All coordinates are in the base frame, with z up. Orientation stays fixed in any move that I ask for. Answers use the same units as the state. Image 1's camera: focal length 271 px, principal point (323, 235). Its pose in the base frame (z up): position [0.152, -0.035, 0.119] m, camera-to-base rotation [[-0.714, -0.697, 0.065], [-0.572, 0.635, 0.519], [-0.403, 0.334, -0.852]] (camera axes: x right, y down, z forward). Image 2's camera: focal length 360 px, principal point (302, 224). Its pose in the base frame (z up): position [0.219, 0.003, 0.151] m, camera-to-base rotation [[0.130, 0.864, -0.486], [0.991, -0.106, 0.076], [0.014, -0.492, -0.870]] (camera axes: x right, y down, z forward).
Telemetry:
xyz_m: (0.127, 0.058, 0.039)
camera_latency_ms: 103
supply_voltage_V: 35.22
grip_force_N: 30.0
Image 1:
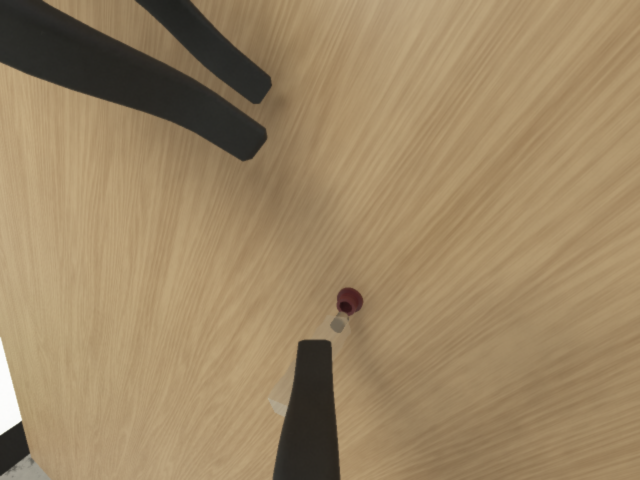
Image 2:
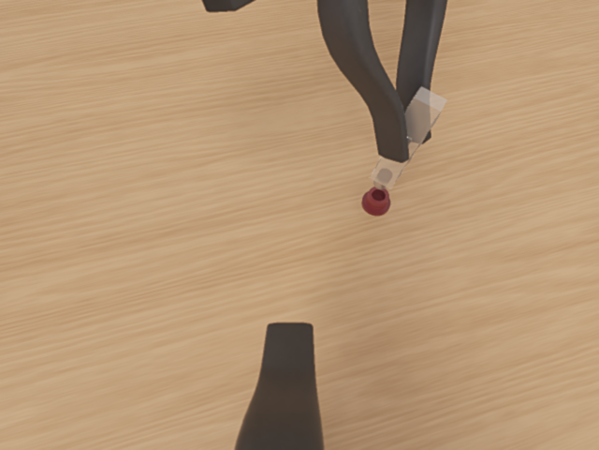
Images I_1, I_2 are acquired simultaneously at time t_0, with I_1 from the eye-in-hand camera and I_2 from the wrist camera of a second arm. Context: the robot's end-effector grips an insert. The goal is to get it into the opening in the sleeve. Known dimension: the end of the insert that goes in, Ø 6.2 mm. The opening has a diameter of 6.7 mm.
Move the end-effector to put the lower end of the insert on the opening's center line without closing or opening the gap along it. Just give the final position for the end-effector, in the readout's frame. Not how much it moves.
(0.128, 0.059, 0.039)

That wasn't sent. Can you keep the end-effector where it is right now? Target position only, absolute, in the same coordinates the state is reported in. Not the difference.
(0.127, 0.058, 0.039)
